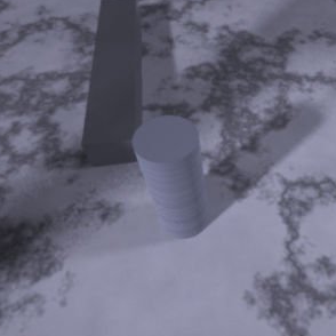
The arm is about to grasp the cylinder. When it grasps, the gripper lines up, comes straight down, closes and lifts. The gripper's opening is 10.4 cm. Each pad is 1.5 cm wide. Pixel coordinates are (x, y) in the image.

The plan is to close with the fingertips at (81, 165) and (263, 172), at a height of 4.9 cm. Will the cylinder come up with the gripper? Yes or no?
Yes
